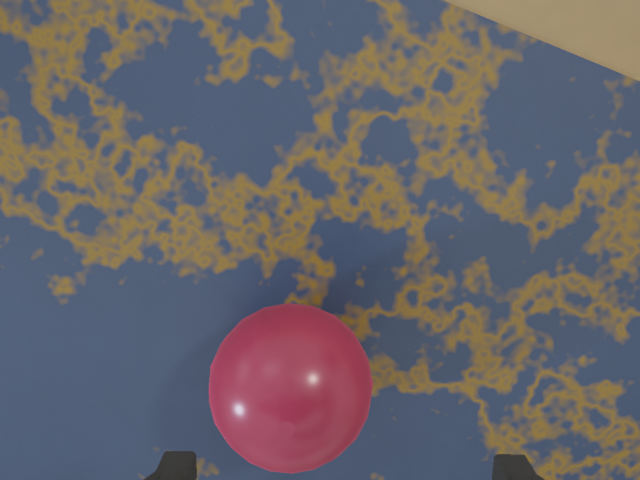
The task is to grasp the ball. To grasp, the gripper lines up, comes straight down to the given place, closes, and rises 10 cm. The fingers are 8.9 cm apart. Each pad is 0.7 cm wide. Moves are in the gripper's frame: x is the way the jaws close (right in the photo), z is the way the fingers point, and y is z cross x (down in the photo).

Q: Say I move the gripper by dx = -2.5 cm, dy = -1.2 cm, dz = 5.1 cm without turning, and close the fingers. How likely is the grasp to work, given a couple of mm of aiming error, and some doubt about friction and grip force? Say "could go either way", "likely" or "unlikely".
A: unlikely
